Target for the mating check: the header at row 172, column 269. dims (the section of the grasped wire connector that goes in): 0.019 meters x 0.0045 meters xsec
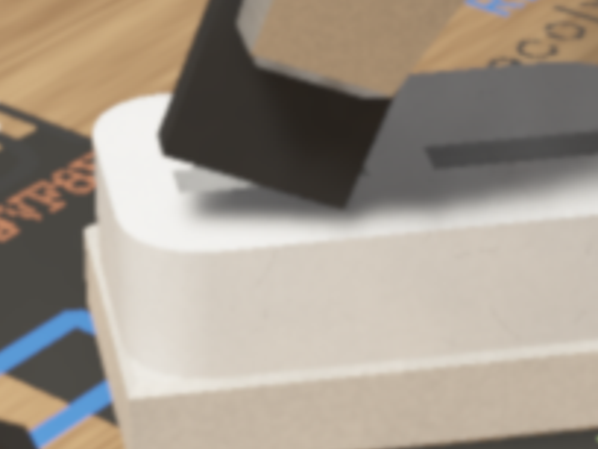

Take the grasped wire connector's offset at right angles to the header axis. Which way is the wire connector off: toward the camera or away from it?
Toward the camera, 10.9 mm.
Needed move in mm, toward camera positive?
-10.9 mm
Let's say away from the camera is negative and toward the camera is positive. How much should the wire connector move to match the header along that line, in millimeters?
-10.9 mm
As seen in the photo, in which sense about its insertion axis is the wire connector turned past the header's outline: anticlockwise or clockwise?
clockwise
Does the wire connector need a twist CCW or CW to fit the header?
It needs a 3° twist CCW.
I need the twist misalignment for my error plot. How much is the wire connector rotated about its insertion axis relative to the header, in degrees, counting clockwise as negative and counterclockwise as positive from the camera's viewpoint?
-3°
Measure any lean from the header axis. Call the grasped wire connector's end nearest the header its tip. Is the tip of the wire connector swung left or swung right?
It's swung left.
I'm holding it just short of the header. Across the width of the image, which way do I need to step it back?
To the right.
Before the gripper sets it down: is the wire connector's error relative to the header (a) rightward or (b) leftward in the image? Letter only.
b
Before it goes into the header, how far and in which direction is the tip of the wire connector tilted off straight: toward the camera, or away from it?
6° toward the camera
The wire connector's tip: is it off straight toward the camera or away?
Toward, by 6°.
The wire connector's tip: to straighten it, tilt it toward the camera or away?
Away, by 6°.
